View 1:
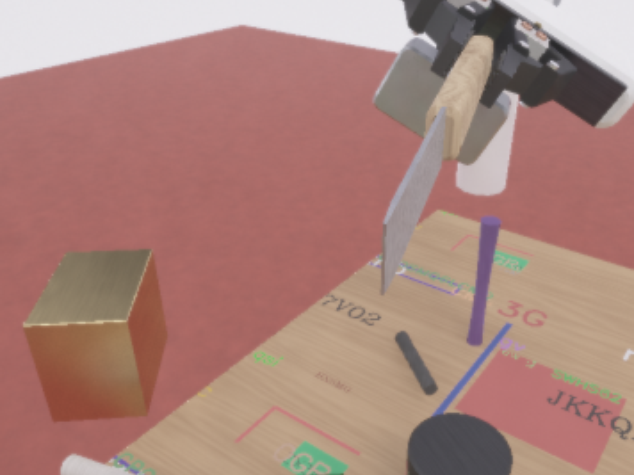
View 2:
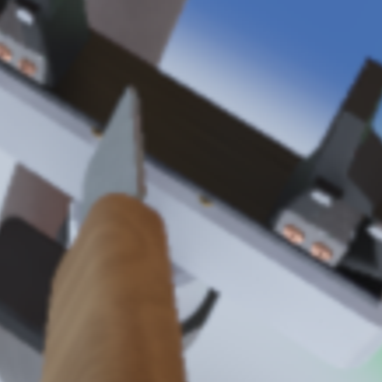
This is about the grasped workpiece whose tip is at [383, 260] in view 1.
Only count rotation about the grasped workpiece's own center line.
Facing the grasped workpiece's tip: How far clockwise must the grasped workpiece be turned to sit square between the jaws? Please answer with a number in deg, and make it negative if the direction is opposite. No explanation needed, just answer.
28
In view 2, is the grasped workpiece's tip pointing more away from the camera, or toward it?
Away
